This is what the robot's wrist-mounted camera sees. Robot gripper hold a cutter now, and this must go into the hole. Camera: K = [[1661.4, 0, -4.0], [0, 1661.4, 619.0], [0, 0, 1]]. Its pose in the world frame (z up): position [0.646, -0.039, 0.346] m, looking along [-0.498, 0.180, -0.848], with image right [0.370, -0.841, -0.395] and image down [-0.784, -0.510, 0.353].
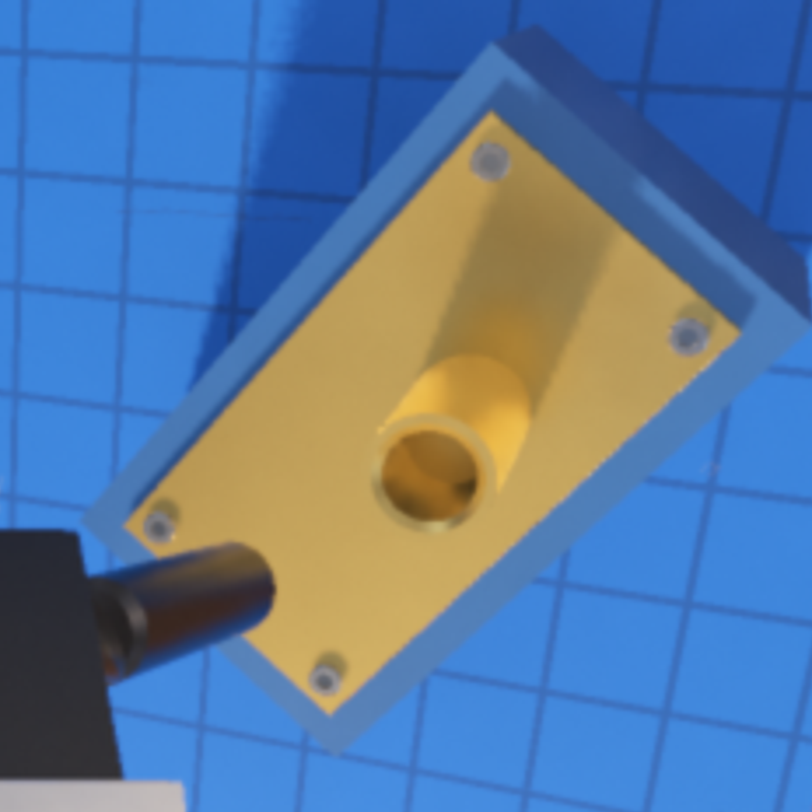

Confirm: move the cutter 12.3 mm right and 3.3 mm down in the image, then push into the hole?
Not yet. Swing the cutter's tail end 6° right and 12° down in the image, pivoting on its leading end. Then make that move, and guide it straight in.
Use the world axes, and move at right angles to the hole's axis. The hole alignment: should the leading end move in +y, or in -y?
-y
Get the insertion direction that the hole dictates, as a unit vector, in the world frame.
[0.00, 0.00, -1.00]
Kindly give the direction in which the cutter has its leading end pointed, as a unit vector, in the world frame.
[-0.15, -0.18, -0.97]
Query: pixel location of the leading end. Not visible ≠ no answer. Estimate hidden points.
(234, 587)
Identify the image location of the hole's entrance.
(427, 479)
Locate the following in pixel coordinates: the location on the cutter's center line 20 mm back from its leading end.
(169, 608)
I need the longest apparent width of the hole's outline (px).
97
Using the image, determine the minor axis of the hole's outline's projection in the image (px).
91
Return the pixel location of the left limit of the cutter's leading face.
(199, 581)
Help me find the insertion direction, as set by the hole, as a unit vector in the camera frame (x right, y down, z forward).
[0.40, -0.35, 0.85]
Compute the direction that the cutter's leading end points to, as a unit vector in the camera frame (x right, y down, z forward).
[0.48, -0.13, 0.87]
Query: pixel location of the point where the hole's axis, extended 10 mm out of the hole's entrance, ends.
(415, 498)
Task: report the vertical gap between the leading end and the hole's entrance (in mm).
62.2
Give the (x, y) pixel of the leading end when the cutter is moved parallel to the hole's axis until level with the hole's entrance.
(347, 448)
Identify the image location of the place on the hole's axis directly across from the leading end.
(334, 628)
